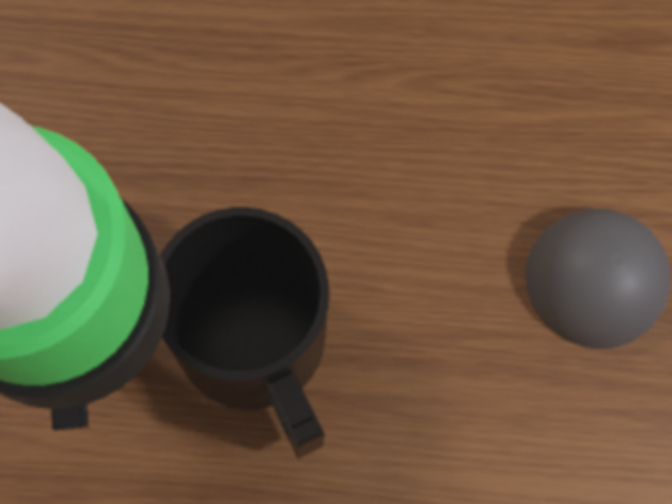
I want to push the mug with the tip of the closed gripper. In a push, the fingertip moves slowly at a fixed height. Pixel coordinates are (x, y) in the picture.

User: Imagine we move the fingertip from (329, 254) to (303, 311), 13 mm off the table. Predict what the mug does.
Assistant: It slides, and turns clockwise by about 15° (seen from above).
